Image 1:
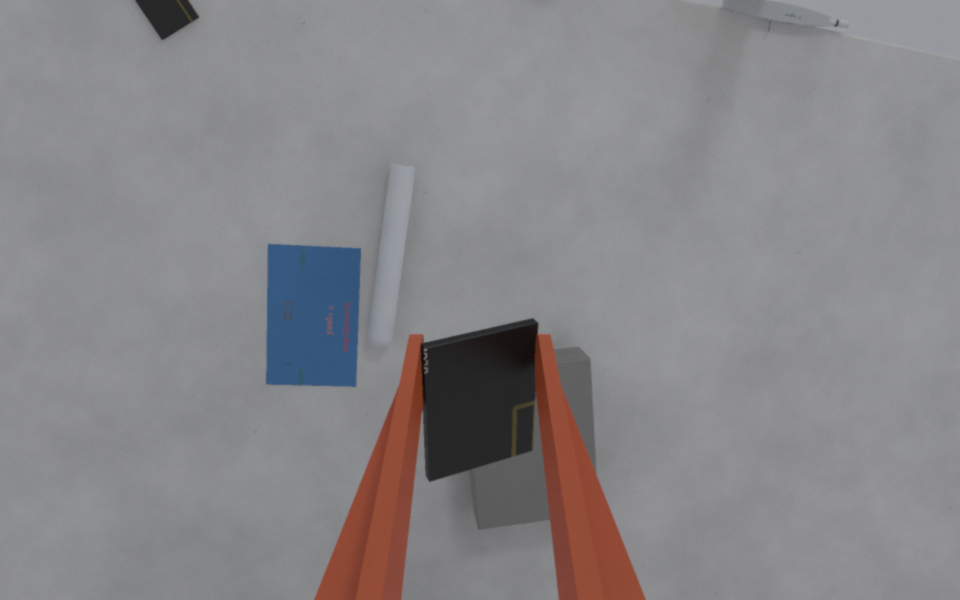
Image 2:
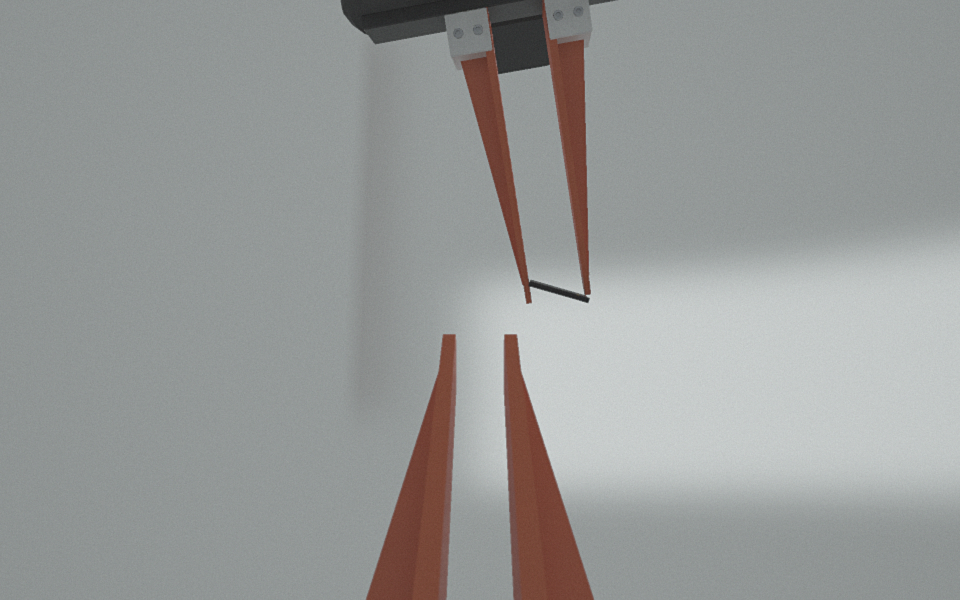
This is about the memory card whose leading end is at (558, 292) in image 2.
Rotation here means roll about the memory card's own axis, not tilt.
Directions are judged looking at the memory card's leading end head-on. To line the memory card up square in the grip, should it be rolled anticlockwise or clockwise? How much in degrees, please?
Anticlockwise, 25 degrees
